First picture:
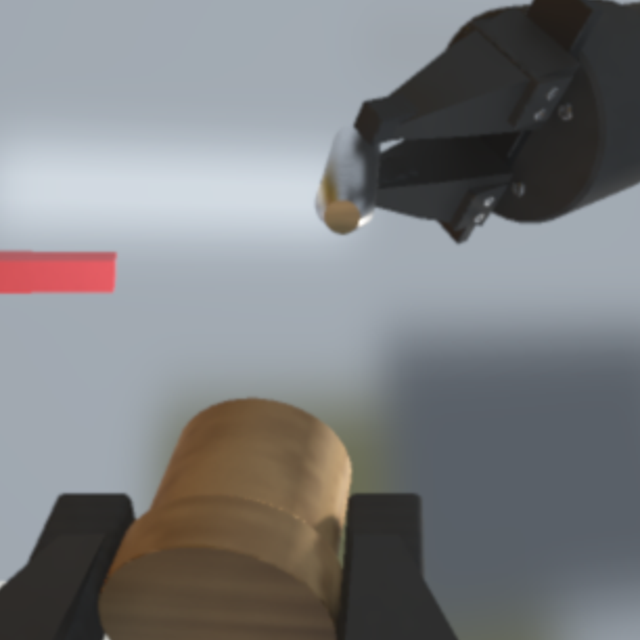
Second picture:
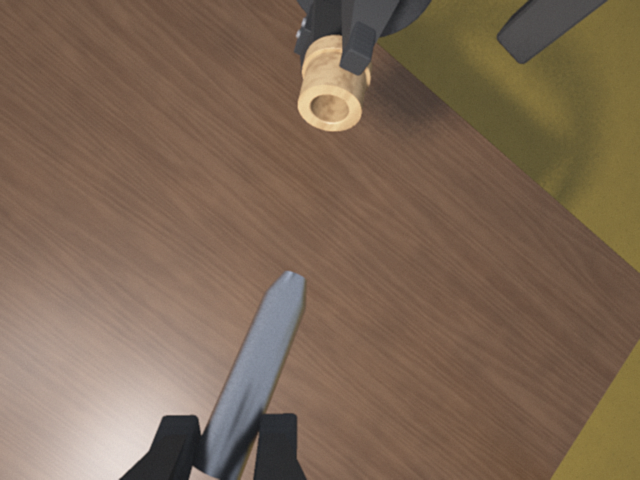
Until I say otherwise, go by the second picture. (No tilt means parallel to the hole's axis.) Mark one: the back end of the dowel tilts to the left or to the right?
left

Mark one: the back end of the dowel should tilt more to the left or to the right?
right

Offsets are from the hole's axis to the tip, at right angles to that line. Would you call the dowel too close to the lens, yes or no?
Yes
